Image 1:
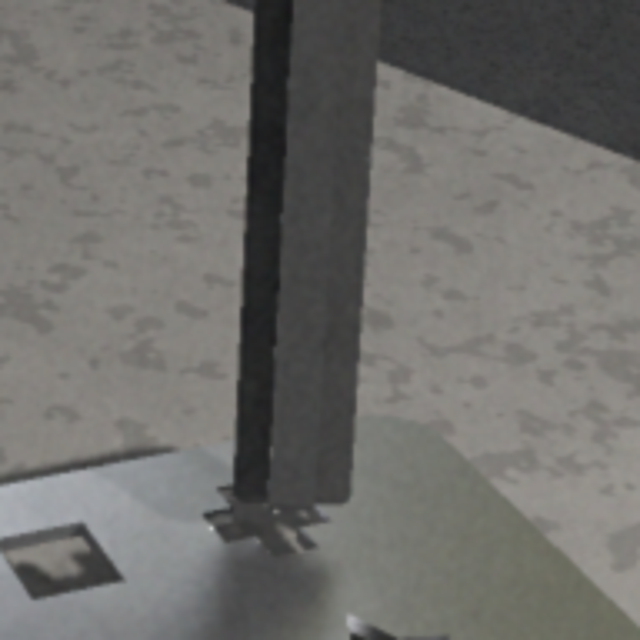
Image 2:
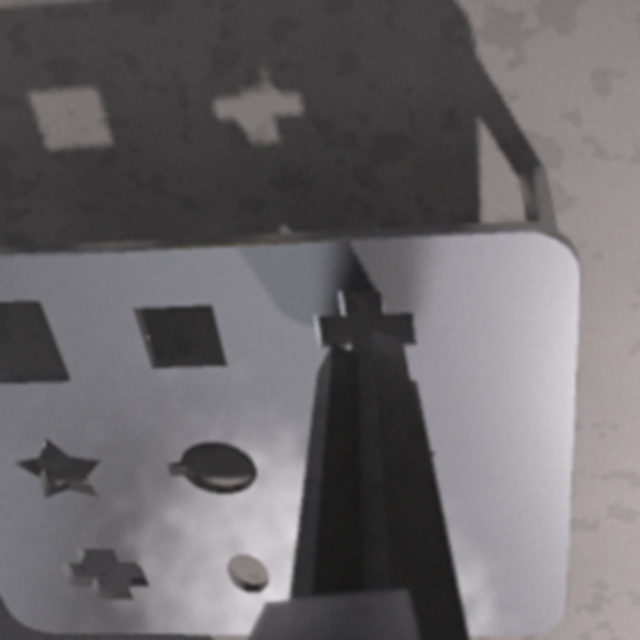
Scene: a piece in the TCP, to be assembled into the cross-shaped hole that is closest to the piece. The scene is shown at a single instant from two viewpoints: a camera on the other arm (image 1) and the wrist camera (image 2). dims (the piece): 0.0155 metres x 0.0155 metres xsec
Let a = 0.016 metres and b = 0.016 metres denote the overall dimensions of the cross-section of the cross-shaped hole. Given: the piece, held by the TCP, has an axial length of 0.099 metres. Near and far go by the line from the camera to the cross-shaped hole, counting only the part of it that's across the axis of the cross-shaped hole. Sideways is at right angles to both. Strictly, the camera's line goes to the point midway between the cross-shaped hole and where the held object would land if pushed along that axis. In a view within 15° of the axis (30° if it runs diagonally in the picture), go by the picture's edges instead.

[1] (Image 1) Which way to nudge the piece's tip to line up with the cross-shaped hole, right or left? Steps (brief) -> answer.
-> Tip at (290, 501), cross-shaped hole at (266, 517)
Gap along the axis ≈ 6.1 mm
Pushed straight in, it lands at (282, 535)
Its miss has a component of 20.0 px right
Scale that way ≈ 7.37 px/mm
Offset = 20.0 / 7.37 = 2.7 mm
Answer: Left
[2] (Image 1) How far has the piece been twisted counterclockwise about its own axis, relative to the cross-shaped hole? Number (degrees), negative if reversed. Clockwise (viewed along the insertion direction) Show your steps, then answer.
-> Across its tip, its midline runs from (240, 499) to (340, 502)
Matched to the cross-shaped hole, that would run from (247, 505) to (332, 497)
So it's rolled about 31° clockwise
Answer: -31
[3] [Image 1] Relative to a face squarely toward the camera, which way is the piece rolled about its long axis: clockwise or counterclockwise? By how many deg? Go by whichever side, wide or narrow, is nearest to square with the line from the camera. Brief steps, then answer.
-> Across its tip, its midline runs from (240, 499) to (340, 502)
Square to the camera, that would run from (240, 499) to (340, 503)
So it's rolled about 1° counterclockwise
Answer: Counterclockwise, 1 deg
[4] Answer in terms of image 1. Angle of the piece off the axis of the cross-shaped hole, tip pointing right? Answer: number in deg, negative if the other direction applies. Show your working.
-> Tip at (290, 501)
50 mm back along its center line: (309, 129)
If it were straight, that would be at (363, 172)
The difference has a component of 62.6 px left
At about 8.24 px/mm, that's 62.6 / 8.24 = 7.6 mm
Its tail end leans asin(7.6 / 50) = 9° that way, so its tip points right
Answer: 9
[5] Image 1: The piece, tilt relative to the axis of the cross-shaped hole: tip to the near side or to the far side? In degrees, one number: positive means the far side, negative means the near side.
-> -23
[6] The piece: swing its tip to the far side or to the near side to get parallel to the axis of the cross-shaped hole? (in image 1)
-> Far side
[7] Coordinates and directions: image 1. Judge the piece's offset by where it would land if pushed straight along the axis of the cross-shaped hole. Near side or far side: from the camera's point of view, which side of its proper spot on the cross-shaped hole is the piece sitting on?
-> Near side
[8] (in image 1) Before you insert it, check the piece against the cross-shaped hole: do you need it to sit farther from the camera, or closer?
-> Farther
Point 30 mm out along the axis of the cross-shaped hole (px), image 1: (304, 337)
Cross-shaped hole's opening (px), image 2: (365, 330)
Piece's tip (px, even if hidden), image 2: (366, 375)
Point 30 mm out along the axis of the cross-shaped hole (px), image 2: (353, 467)
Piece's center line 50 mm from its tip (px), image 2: (373, 516)
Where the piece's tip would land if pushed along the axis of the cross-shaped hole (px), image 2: (369, 350)
